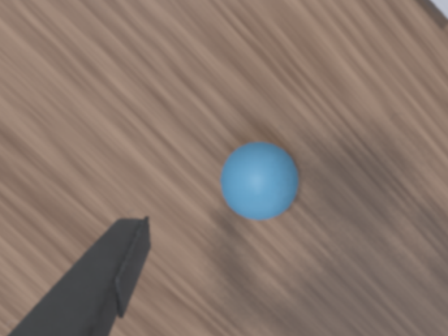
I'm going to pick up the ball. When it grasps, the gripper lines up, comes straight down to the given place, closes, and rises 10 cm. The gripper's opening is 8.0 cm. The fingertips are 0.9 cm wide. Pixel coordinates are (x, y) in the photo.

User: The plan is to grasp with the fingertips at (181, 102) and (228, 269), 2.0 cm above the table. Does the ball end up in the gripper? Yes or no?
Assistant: No
